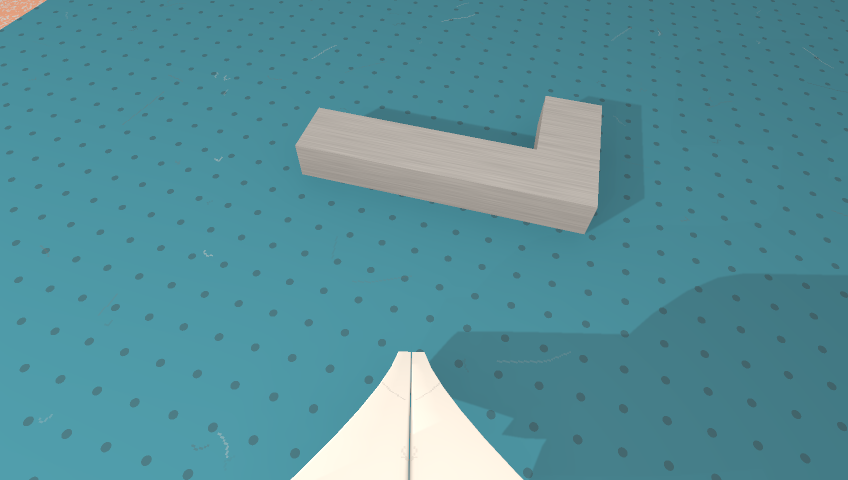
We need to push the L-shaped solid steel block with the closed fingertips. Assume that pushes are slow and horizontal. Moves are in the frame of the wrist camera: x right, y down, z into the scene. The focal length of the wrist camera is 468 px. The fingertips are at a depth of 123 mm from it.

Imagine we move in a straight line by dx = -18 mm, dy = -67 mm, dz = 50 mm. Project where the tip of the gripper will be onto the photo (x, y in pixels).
(365, 148)

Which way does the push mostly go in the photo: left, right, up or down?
up

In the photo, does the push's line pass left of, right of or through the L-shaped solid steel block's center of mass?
Left of it

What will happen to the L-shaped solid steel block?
It slides, and turns clockwise by about 15° (seen from above).

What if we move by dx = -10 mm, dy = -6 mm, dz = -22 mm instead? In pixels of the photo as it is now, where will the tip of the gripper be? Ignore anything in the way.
(359, 368)

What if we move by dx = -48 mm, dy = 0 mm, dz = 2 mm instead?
(230, 367)

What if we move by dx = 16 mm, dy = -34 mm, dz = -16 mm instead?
(477, 241)
